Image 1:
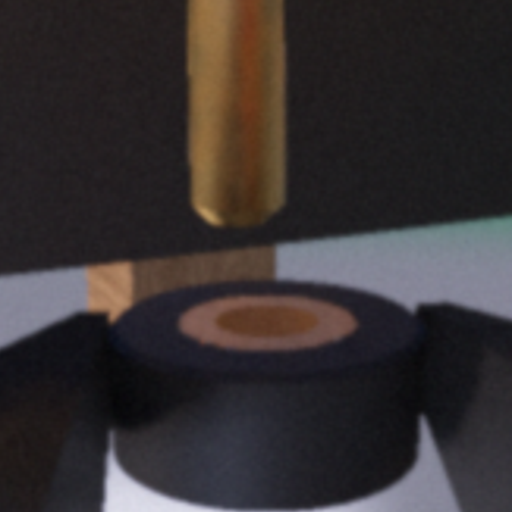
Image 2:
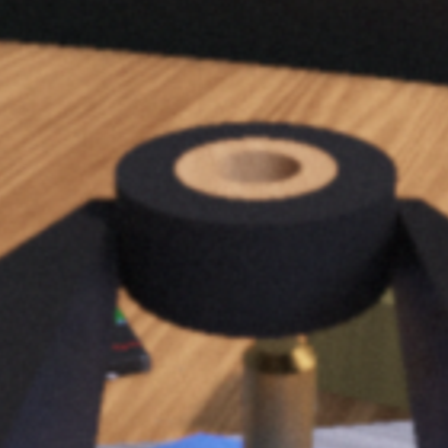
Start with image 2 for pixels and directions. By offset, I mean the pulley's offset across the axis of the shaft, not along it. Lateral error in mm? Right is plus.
-3.0 mm

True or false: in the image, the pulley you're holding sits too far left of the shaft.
True

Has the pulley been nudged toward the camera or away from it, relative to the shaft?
Toward it

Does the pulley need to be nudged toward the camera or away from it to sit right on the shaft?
Away from it
